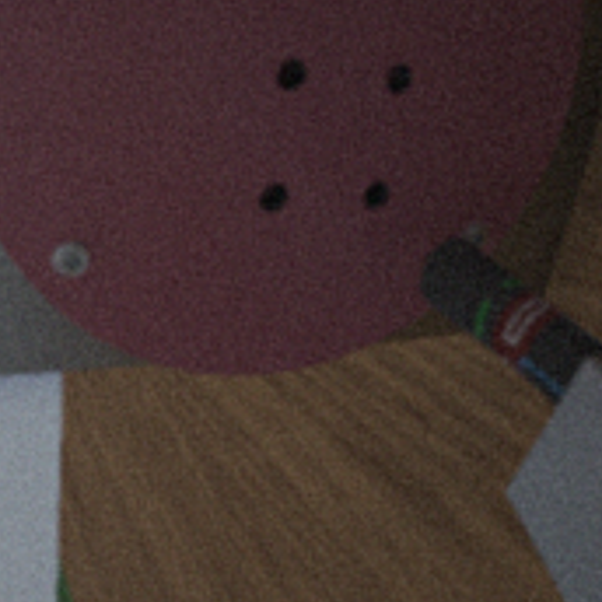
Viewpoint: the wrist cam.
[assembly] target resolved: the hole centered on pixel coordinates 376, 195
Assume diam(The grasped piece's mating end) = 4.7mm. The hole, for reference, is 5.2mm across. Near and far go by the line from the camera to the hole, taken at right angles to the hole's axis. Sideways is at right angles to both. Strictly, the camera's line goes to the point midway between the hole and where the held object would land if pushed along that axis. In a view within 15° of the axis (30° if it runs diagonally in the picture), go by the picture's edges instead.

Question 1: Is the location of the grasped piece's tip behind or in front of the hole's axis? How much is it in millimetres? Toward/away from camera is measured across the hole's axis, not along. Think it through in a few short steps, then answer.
Leading end at (432, 259), hole at (376, 195)
Gap along the axis ≈ 4.2 mm
Pushed straight in, it lands at (419, 248)
Its miss has a component of 67.1 px away from the viewer
Scale that way ≈ 4.0 px/mm
Offset = 67.1 / 4.0 = 16.8 mm
Final answer: behind, 16.8 mm
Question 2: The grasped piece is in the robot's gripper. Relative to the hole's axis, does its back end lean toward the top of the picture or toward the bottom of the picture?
up
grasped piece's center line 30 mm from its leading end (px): (541, 344)
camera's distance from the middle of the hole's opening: 14.2 cm
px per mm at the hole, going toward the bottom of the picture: 5.8
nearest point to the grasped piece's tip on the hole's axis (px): (389, 206)
